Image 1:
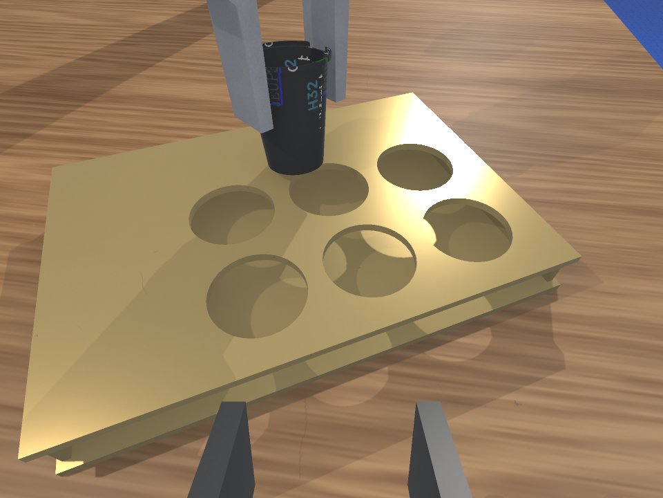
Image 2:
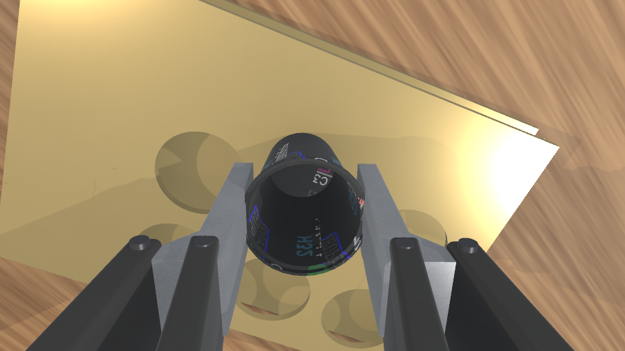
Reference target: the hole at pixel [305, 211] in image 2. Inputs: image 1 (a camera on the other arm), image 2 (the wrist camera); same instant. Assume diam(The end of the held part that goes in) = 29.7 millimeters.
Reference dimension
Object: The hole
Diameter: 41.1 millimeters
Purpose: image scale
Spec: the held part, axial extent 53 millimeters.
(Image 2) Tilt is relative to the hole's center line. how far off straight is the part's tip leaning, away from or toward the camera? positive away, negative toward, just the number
+7°
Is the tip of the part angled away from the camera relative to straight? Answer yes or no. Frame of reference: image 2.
yes
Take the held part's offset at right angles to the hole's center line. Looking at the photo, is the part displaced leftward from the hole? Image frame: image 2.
Yes
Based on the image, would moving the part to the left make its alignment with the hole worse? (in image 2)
Yes
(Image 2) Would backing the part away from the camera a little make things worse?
No
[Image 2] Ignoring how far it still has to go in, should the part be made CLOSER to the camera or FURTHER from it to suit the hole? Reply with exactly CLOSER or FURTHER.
FURTHER
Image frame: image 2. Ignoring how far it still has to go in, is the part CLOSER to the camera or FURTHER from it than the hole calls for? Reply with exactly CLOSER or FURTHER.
CLOSER
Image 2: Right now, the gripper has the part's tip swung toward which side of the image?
Left
